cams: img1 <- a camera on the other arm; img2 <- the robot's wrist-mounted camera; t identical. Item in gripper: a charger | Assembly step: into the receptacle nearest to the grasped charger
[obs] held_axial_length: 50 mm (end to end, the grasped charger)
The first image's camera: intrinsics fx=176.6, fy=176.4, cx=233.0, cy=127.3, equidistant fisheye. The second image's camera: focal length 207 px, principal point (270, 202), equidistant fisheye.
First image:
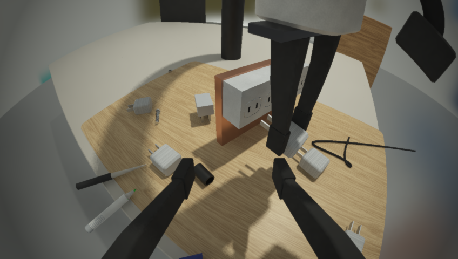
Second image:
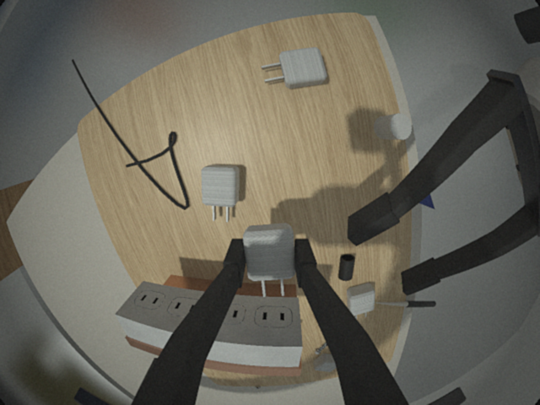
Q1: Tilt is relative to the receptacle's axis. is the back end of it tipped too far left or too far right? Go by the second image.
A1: left
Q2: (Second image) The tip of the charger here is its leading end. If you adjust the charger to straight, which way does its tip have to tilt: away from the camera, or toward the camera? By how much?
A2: Away from the camera, 8 degrees
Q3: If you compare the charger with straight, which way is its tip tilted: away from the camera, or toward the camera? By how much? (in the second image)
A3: Toward the camera, 8 degrees
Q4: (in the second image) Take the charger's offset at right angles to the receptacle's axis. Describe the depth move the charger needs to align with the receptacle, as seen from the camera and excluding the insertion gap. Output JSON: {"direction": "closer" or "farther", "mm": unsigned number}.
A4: {"direction": "closer", "mm": 5.7}
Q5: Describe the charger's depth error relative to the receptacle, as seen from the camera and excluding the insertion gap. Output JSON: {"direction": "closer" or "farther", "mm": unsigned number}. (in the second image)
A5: {"direction": "farther", "mm": 5.7}
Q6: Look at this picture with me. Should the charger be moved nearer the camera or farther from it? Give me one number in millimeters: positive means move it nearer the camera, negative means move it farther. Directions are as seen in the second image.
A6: +5.7 mm
